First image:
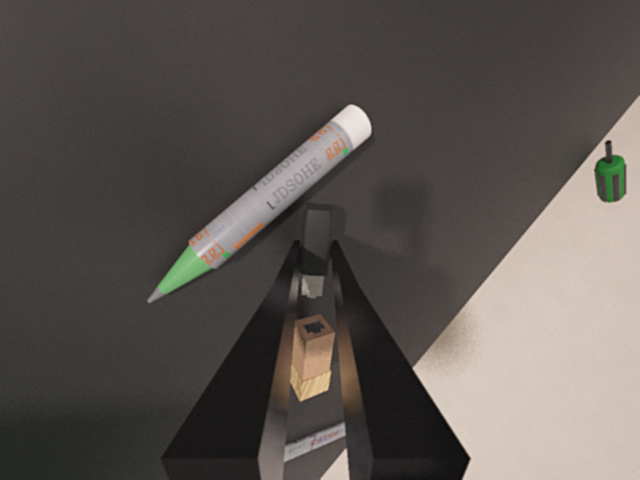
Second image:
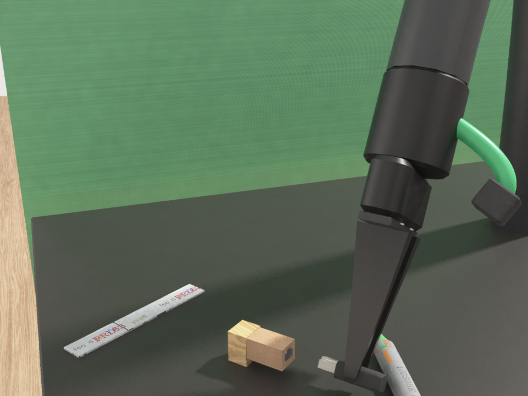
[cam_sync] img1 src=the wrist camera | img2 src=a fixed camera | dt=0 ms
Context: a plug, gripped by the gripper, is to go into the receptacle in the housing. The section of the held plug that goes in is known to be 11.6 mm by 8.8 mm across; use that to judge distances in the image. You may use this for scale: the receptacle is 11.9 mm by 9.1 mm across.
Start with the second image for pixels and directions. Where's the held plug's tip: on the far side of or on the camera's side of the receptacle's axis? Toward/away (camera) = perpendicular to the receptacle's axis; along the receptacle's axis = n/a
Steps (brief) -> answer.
The second image: tip at (321, 362), receptacle at (288, 355)
The first image: tip at (311, 292), receptacle at (313, 326)
Let g be the gap along the axis, d the offset away from the second image's camera, and s the offset downward in the second image
s ≈ -2.6 mm
In the second image it looks 26.1 mm out along the axis: 0.91 g + 0.42 d = 26.1
In the first image it looks -3.4 mm across the axis (right is positive): -0.99 d + 0.1 s = -3.4
Solving: g = 27.2 mm, d = 3.2 mm
So: Far side

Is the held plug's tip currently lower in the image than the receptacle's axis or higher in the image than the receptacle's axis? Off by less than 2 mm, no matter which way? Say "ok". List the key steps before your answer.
Tip at (321, 362), receptacle at (288, 355)
Gap along the axis ≈ 27.3 mm
Pushed straight in, it lands at (291, 352)
Its miss has a component of 3.3 px up in the image
Scale that way ≈ 1.27 px/mm
Offset = 3.3 / 1.27 = 2.6 mm
So: Higher

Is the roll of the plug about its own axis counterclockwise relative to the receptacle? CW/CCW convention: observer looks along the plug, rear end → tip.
No

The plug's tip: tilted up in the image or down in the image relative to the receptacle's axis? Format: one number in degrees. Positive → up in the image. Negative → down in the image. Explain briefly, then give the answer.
Tip at (321, 362)
50 mm back along its center line: (380, 383)
If it were straight, that would be at (380, 383)
The difference has a component of 0.3 px up in the image
At about 1.37 px/mm, that's 0.3 / 1.37 = 0.2 mm
Its rear end leans asin(0.2 / 50) = 0° that way
So: 0
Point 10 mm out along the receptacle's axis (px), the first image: (315, 314)
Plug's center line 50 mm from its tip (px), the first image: (319, 210)
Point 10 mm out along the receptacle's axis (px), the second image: (299, 358)
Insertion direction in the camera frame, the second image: [-0.84, -0.18, 0.51]
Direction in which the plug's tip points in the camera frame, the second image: [-0.85, -0.18, 0.50]
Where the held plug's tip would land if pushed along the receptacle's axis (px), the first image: (308, 328)

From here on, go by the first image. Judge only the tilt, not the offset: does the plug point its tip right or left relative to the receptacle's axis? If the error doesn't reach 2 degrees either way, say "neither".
neither
